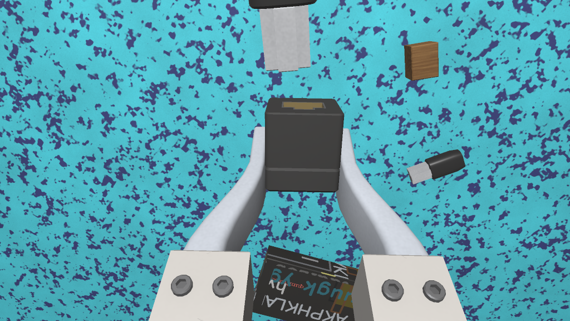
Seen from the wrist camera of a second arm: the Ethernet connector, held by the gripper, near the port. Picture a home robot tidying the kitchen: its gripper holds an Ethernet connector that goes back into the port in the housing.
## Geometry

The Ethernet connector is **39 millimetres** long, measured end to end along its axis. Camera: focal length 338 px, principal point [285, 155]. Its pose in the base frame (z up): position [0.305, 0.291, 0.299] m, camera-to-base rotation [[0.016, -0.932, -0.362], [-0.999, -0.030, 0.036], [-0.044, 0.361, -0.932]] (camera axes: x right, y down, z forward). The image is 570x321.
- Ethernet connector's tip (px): [287, 66]
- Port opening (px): [303, 104]
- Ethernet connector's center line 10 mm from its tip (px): [284, 26]
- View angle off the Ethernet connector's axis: 75°
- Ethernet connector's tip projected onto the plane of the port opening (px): [286, 110]
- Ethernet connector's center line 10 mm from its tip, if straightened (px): [288, 25]

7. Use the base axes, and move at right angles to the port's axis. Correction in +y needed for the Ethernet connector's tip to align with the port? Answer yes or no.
No

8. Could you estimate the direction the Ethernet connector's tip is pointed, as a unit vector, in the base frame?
[-0.99, -0.09, -0.15]

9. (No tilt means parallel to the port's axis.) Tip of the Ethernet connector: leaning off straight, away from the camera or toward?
Away

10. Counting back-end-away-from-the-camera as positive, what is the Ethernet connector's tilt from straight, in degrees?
-9 degrees

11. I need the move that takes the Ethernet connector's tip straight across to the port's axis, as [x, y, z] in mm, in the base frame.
[0.0, -4.6, -7.2]

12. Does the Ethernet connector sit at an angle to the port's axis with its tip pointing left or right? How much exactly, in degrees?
5° right

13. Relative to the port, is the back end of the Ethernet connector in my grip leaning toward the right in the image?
No

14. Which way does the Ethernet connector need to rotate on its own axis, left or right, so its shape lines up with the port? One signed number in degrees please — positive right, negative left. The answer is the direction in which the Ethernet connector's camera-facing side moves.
-2

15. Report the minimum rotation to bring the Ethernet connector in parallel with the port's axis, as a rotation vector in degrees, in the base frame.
[0, 9, -5]

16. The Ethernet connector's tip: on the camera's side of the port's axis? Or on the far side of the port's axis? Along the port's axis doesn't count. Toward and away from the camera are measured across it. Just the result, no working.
Camera's side

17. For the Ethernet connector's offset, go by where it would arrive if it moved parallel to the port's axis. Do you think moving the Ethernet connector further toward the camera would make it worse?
Yes
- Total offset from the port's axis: 8.6 mm
